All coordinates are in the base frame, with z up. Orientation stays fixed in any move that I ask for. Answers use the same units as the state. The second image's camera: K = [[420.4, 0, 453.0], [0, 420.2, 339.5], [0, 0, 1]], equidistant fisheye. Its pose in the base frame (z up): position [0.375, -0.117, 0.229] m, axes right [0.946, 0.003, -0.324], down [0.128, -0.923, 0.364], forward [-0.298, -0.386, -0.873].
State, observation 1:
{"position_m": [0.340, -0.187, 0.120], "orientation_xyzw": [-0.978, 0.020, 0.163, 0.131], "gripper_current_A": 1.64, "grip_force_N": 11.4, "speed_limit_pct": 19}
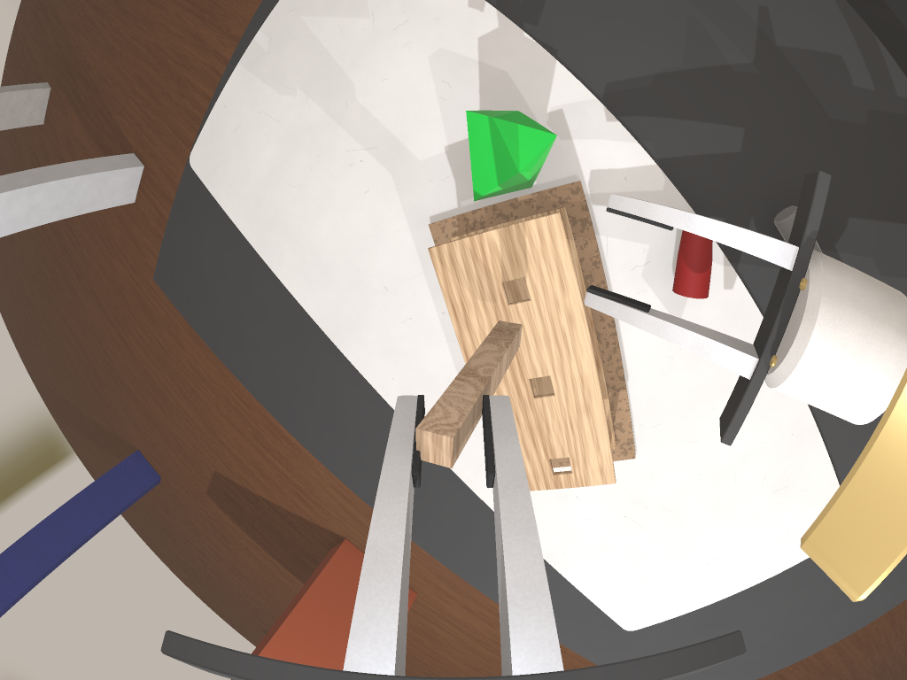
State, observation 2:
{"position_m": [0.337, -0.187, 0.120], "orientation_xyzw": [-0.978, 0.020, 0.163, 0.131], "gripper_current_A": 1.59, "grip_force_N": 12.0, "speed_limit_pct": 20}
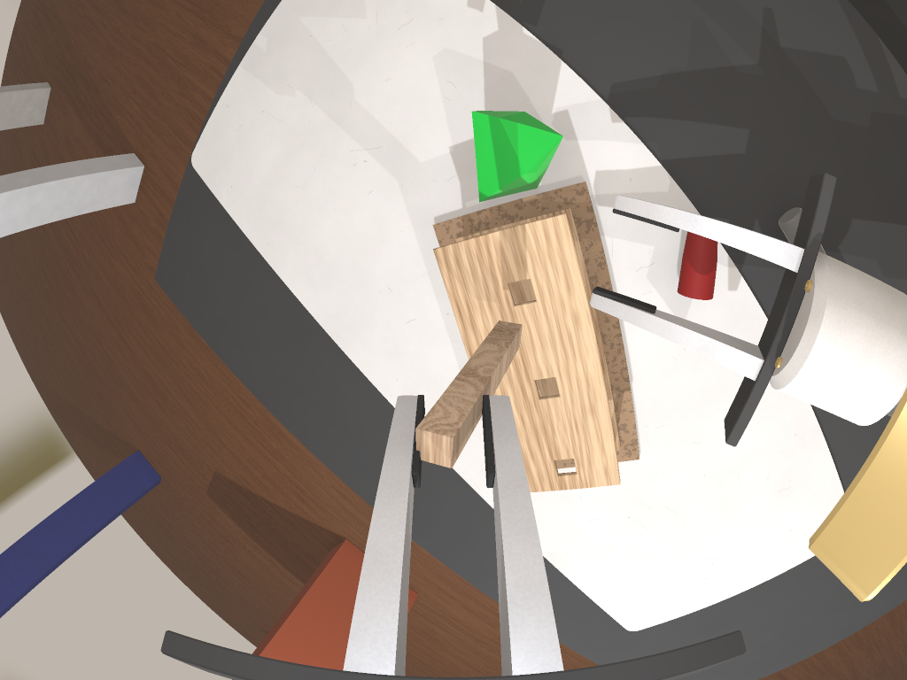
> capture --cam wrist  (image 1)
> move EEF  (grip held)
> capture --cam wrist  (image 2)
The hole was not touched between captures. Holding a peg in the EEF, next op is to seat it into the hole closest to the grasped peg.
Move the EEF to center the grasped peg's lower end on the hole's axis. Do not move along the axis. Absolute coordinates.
[0.339, -0.172, 0.120]
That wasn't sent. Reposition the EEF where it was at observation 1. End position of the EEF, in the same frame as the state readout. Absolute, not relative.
[0.340, -0.187, 0.120]
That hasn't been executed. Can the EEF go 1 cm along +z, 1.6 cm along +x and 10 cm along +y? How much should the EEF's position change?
[0.016, 0.100, 0.010]
